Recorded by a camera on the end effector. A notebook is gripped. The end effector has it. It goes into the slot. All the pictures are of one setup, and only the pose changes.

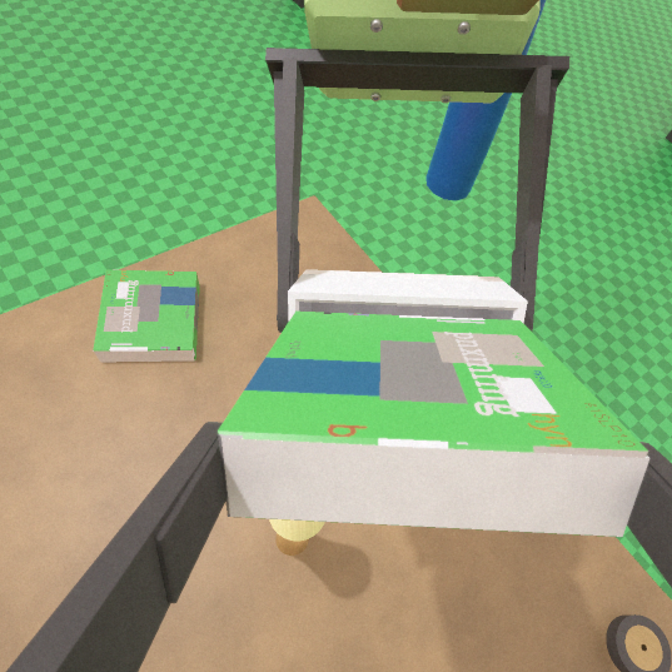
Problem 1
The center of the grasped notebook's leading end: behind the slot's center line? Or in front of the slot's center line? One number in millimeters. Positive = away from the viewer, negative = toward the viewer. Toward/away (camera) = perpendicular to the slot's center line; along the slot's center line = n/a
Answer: 0.0
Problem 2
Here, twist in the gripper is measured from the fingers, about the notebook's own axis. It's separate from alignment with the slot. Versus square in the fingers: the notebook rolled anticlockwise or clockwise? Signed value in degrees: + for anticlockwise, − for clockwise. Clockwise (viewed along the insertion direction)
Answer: 0
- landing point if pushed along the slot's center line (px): (404, 334)

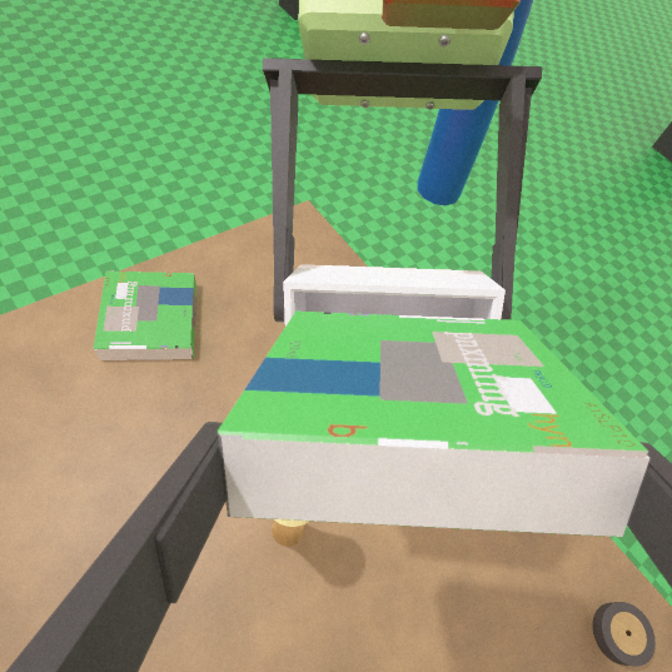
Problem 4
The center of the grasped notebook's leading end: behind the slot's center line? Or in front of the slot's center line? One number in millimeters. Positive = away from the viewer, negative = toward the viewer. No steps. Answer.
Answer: +1.8
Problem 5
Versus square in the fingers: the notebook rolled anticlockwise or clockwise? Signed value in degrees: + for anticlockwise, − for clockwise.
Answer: 0
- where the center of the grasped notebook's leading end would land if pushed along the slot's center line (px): (401, 324)

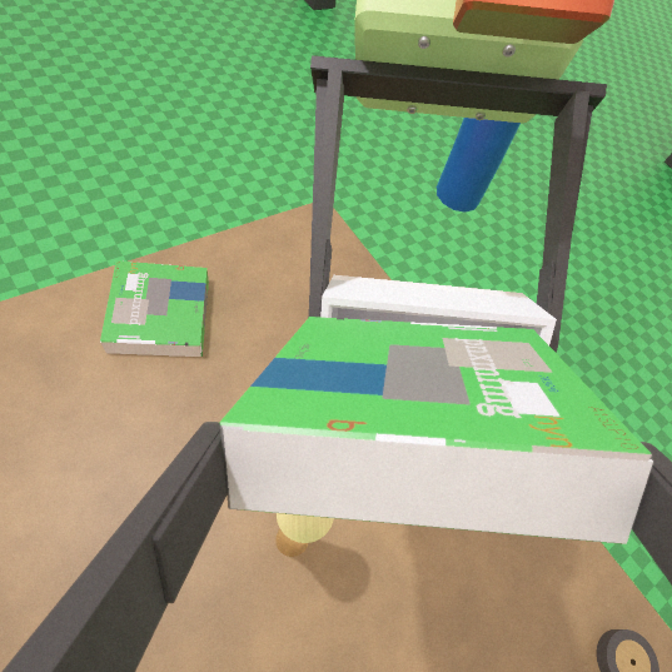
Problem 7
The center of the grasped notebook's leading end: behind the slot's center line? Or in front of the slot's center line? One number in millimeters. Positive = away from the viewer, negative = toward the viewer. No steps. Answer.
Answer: -4.4
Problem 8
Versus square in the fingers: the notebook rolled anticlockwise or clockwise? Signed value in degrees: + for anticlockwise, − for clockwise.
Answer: 0
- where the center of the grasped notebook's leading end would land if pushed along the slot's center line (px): (415, 340)

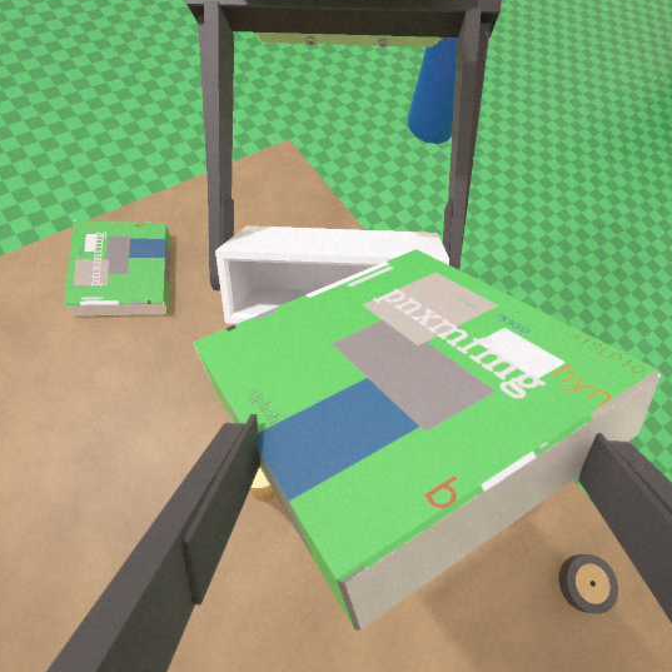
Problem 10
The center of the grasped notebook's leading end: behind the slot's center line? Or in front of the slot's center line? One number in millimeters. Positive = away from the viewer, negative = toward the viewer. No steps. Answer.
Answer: -2.6
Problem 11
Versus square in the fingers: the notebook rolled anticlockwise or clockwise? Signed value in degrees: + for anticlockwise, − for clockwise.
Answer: +11
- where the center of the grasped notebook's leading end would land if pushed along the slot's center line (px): (329, 285)

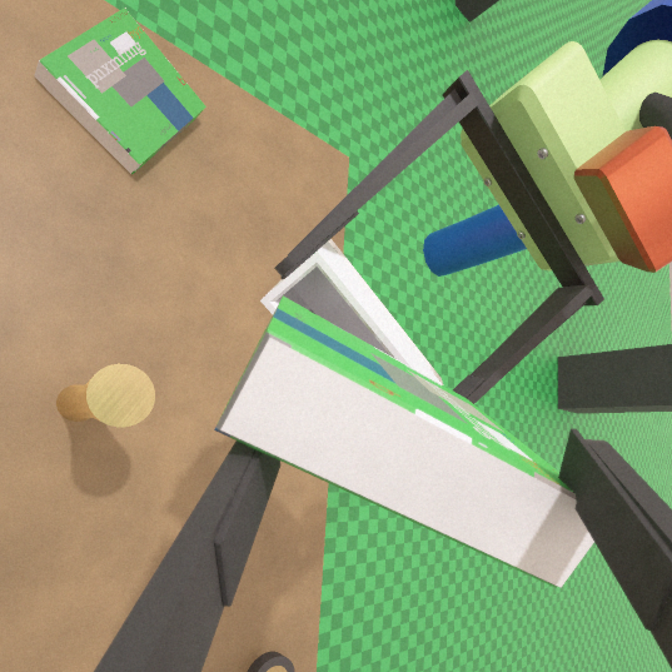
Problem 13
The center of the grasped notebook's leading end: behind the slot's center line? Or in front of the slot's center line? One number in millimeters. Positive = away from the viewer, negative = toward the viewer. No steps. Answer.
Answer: -2.3
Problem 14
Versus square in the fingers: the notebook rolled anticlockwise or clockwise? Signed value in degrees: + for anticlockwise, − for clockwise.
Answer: -28
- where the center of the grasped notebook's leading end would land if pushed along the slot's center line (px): (367, 359)

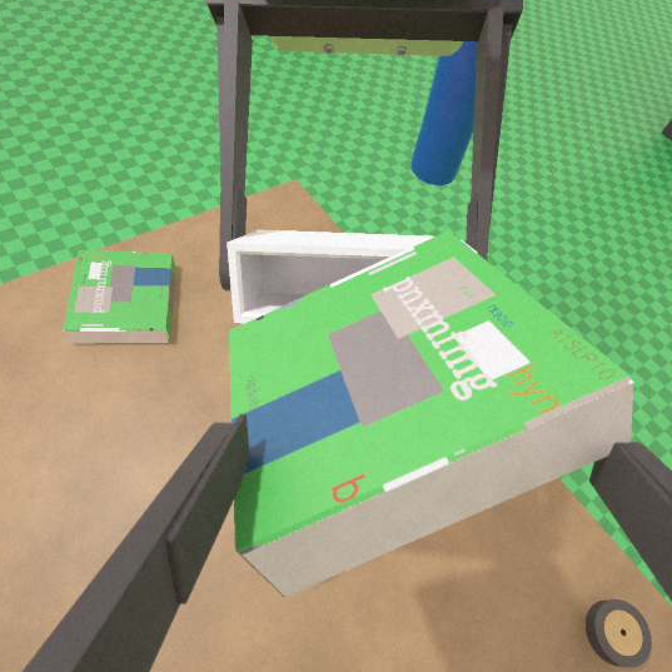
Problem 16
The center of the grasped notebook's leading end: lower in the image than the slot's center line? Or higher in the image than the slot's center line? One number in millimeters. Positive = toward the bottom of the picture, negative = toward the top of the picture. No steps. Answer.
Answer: +3.1
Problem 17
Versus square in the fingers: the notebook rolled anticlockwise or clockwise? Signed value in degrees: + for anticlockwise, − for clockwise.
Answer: +21
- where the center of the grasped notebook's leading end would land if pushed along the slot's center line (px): (350, 296)

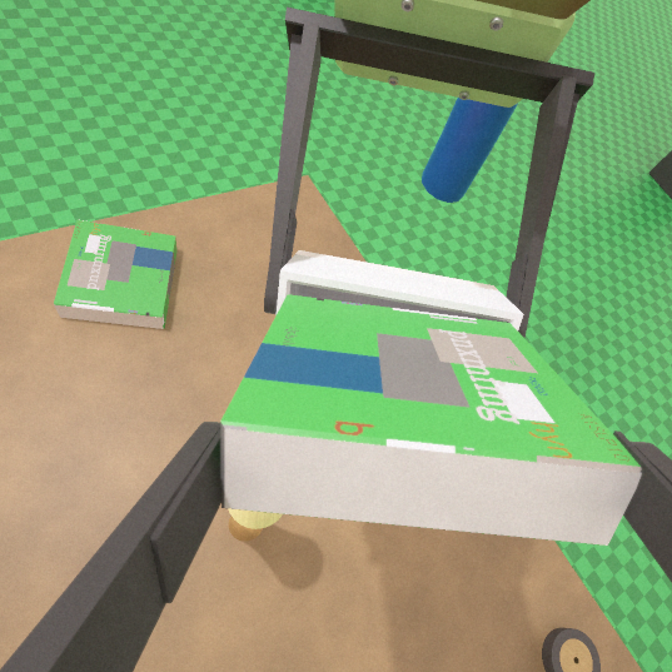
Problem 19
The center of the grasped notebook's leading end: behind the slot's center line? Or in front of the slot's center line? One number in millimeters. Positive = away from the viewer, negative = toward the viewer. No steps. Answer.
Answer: +0.1
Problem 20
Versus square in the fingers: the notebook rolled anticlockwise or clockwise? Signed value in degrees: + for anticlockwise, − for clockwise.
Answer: -6
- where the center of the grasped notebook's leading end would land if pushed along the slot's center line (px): (395, 331)
